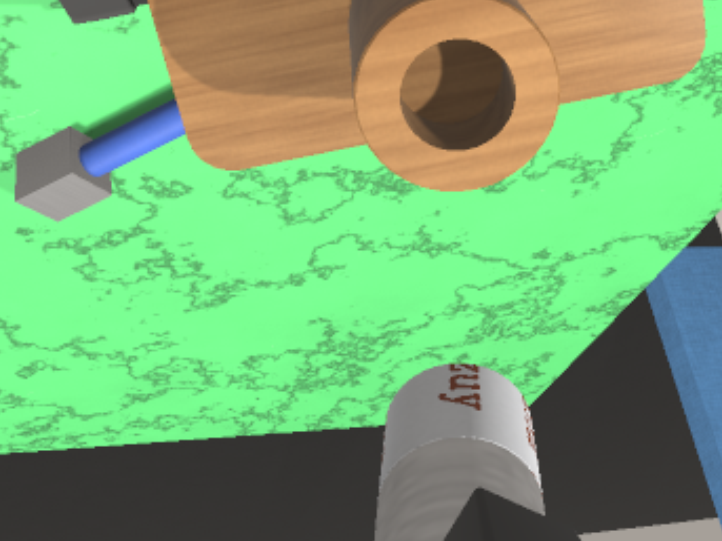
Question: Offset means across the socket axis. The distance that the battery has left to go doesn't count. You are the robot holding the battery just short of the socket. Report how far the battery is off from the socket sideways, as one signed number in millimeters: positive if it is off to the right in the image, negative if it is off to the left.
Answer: -10.0 mm

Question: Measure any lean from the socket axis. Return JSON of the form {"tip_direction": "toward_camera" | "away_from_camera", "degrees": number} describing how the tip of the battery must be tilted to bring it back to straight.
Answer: {"tip_direction": "toward_camera", "degrees": 4}

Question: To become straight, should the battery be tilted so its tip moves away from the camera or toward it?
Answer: It should be tilted so its tip moves toward the camera.

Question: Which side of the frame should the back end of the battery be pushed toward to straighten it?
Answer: Right

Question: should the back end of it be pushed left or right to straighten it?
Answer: right

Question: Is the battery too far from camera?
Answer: Yes

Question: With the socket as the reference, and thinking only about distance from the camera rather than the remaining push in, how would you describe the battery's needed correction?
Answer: Closer to the camera

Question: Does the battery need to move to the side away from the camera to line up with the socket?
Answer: No
